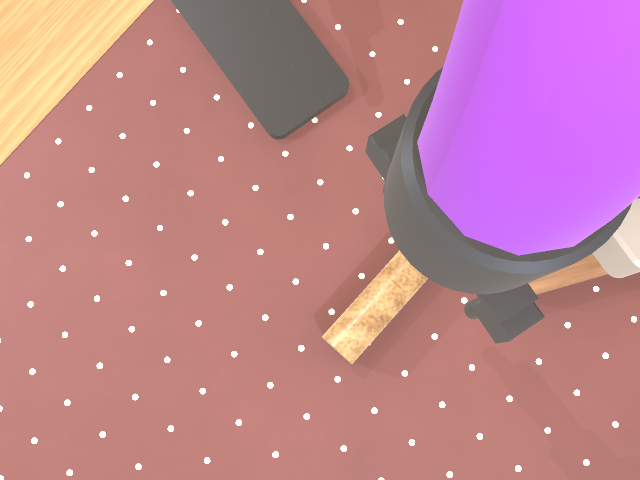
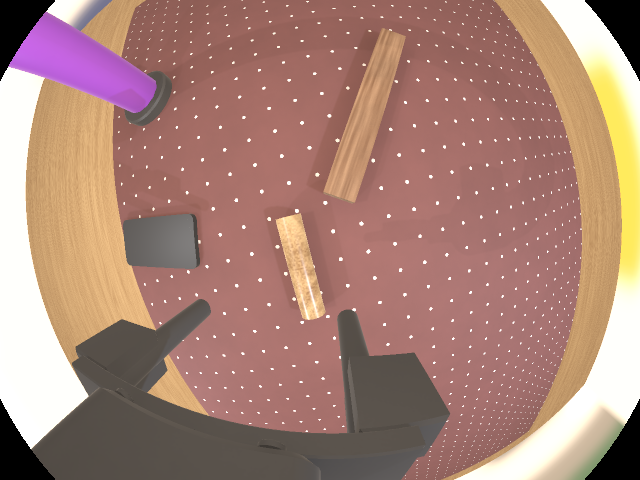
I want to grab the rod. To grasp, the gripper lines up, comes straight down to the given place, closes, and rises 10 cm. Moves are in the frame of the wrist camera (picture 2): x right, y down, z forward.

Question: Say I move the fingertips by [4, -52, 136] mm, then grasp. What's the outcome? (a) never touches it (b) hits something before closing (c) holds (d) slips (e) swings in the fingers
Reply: c
